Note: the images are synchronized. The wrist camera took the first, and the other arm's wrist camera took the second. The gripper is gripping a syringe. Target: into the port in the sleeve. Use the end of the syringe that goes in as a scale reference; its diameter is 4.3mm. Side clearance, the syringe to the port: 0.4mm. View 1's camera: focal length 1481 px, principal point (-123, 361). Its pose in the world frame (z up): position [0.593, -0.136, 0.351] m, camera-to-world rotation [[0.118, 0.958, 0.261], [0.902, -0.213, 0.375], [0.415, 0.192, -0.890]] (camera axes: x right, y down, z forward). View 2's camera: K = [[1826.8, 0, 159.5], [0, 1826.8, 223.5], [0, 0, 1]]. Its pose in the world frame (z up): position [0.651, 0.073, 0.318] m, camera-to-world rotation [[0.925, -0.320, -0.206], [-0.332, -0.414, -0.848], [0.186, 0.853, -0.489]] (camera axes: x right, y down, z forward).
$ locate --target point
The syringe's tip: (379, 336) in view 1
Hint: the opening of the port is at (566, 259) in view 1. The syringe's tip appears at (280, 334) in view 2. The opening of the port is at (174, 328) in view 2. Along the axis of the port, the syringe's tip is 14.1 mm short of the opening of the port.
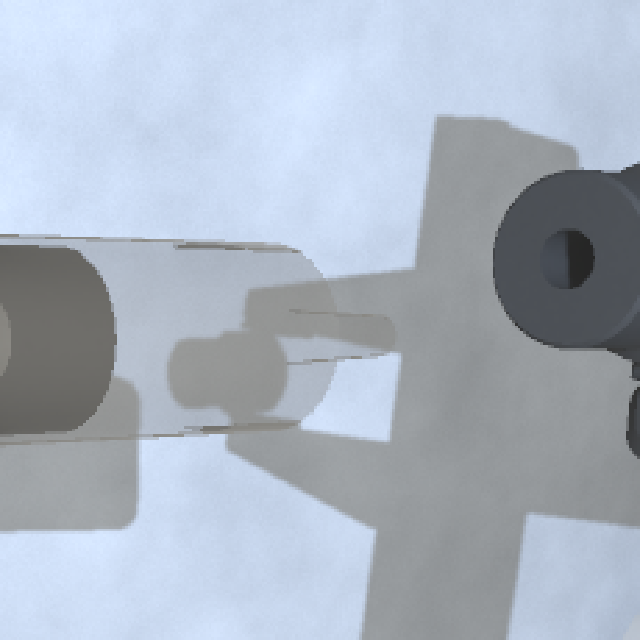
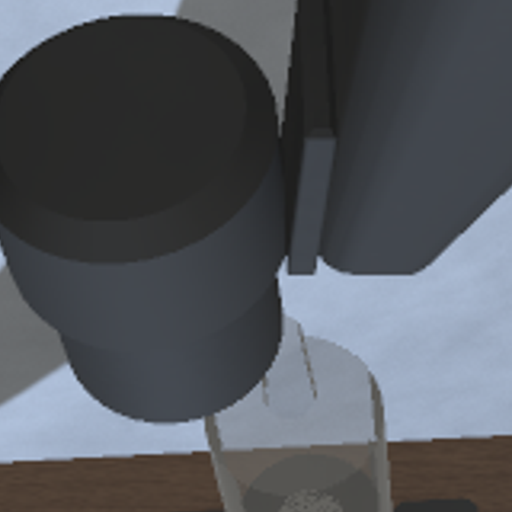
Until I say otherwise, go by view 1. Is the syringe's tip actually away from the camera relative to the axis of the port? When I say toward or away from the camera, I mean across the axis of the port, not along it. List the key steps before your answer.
View 1: tip at (379, 336), port at (566, 259)
View 2: tip at (280, 334), port at (174, 328)
Let g be the gap along the axis, d the offset away from view 1's camera, and s the offset downward in view 1
s ≈ 6.5 mm
In view 1 it looks 13.6 mm out along the axis: 0.57 g + 0.82 d - 0.03 s = 13.6
In view 2 it looks 2.5 mm out along the axis: 0.52 g - 0.84 d + 0.16 s = 2.5
Solving: g = 14.1 mm, d = 7.0 mm
So: yes
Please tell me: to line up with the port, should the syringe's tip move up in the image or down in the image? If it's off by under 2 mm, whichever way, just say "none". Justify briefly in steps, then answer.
Tip at (379, 336), port at (566, 259)
Gap along the axis ≈ 14.1 mm
Pushed straight in, it lands at (491, 334)
Its miss has a component of 76.2 px down in the image
Scale that way ≈ 11.73 px/mm
Offset = 76.2 / 11.73 = 6.5 mm
So: up
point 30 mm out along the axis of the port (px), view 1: (309, 251)
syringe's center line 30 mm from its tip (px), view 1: (94, 339)
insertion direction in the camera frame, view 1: [0.86, -0.02, 0.51]
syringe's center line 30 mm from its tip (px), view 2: (308, 503)
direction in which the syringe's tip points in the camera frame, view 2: [-0.14, -0.55, -0.82]
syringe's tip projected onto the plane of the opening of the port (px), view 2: (263, 232)
